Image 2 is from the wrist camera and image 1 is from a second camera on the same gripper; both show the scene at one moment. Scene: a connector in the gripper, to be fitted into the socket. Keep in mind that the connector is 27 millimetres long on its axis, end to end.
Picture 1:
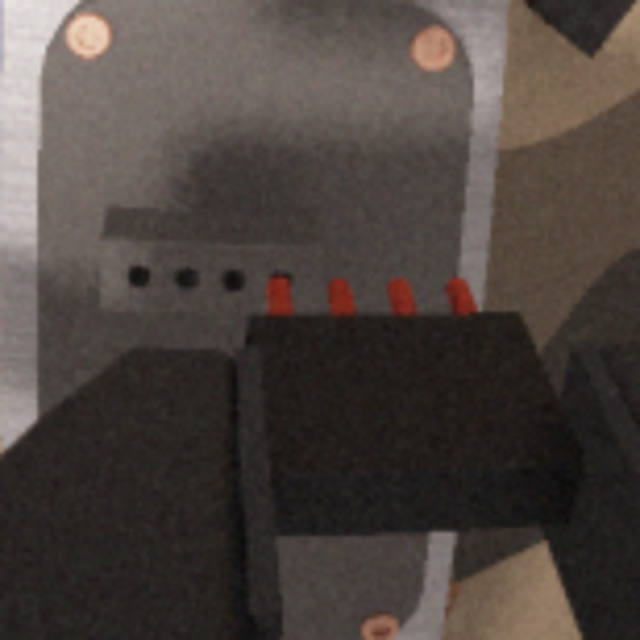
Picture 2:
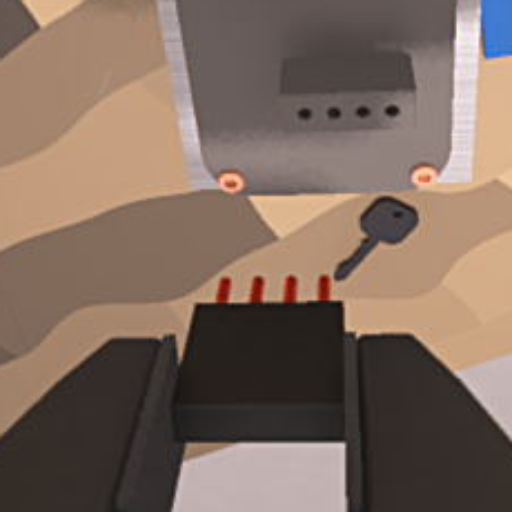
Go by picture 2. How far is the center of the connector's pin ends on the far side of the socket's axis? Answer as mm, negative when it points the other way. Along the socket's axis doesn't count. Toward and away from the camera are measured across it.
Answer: 11.4
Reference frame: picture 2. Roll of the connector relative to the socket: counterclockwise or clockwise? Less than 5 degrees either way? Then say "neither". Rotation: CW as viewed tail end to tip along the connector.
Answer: neither
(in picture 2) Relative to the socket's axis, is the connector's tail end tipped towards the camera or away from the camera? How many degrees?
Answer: Towards, 11 degrees
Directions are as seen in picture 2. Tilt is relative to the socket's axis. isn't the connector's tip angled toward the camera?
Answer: no
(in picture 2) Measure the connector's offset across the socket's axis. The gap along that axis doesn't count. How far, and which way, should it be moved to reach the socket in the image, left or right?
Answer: 11.5 mm right
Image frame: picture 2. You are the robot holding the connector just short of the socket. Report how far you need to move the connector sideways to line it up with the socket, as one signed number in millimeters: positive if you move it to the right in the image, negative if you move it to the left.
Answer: +11.5 mm
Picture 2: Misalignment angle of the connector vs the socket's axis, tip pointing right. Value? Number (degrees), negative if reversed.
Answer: 1
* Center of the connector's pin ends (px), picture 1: (368, 287)
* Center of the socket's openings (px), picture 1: (210, 281)
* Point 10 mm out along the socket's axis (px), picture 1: (212, 317)
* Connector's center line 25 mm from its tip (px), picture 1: (416, 482)
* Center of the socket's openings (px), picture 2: (348, 113)
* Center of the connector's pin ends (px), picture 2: (274, 280)
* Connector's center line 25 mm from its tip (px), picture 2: (260, 410)
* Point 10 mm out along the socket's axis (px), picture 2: (349, 150)
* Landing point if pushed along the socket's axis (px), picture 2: (282, 162)
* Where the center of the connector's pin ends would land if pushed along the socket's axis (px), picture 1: (331, 192)
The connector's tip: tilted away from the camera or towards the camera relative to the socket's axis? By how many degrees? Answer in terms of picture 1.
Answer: Towards, 11 degrees
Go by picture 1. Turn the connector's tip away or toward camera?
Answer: away
